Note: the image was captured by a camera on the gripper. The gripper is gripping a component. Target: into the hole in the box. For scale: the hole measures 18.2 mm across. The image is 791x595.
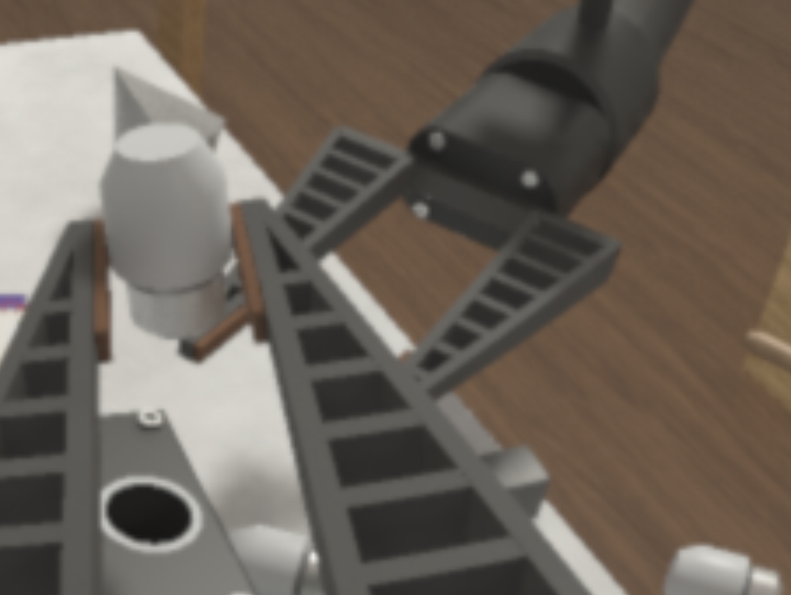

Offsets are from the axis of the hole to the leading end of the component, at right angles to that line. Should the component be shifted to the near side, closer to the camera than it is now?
Yes
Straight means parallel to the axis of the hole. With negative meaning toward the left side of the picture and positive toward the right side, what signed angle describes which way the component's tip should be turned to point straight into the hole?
-14.6°
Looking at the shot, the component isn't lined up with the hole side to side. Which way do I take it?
Right
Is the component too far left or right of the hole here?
left
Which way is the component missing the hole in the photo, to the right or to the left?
It's missing it to the left.
